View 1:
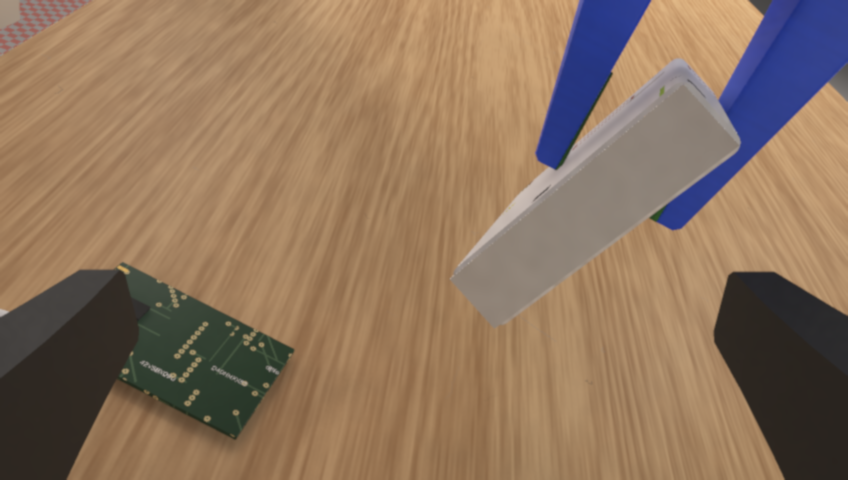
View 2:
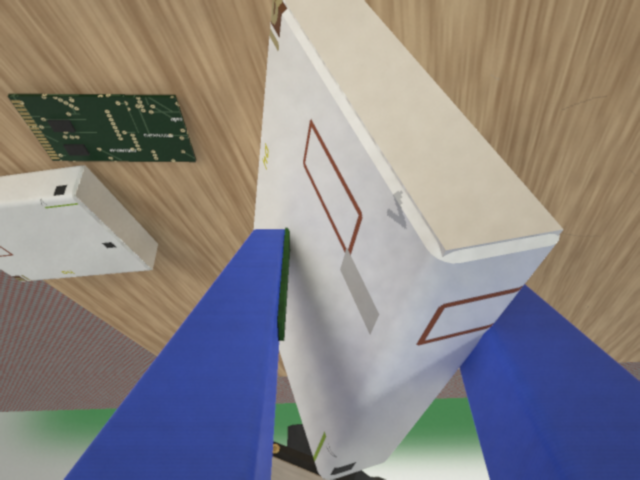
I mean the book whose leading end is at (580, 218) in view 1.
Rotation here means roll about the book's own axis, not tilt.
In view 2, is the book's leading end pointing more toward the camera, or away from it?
away
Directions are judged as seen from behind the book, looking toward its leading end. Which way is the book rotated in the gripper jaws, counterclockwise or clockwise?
counterclockwise
